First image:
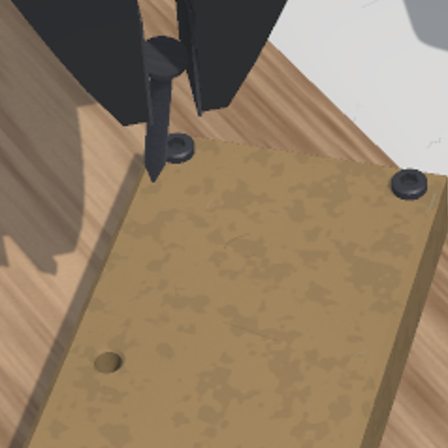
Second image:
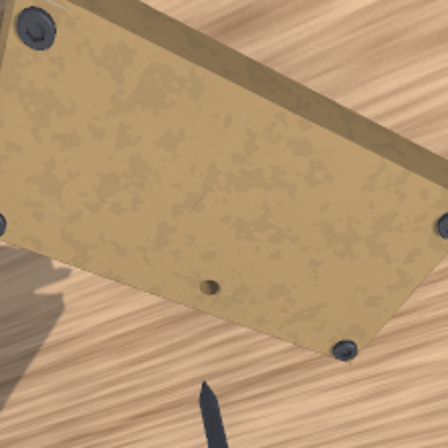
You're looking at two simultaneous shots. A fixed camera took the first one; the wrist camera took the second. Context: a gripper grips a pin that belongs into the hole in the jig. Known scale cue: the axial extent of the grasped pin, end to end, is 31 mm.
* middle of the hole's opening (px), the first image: x=107, y=360
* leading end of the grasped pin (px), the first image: x=153, y=181
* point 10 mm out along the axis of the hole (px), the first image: x=101, y=319
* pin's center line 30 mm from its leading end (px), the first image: x=162, y=62
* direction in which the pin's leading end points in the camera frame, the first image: [-0.08, 0.63, 0.78]
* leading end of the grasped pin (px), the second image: x=203, y=381
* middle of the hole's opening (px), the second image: x=209, y=289
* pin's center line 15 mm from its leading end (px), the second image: x=216, y=437
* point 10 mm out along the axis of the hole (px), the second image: x=208, y=318
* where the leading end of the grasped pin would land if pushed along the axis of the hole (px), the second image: x=205, y=250
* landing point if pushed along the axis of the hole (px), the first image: x=172, y=346

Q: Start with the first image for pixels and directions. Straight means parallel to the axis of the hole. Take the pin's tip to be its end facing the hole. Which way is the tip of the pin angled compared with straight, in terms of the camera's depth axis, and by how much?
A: Away from the camera, 9°

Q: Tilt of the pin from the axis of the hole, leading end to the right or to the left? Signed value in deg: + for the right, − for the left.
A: -6

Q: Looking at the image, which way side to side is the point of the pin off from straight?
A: Left

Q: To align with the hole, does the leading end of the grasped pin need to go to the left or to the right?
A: left

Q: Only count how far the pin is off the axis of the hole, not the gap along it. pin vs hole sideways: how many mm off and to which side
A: 10.9 mm, right

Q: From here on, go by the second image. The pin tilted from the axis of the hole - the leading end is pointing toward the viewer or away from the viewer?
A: away

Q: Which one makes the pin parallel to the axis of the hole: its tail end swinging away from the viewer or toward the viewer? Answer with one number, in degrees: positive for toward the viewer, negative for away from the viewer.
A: -6
